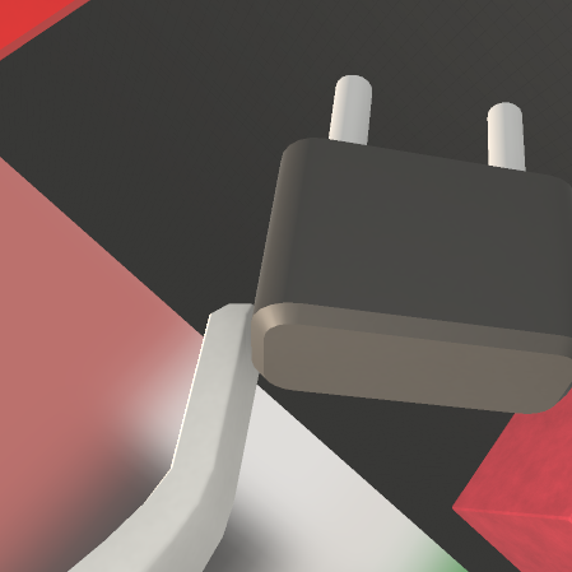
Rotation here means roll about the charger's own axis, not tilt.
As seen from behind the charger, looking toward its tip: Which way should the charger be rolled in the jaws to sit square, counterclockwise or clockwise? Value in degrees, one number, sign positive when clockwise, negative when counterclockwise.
-13
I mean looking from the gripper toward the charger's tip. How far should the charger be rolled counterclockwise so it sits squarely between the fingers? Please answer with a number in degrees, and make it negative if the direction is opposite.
13
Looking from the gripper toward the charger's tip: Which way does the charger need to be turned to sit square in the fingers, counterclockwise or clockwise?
counterclockwise
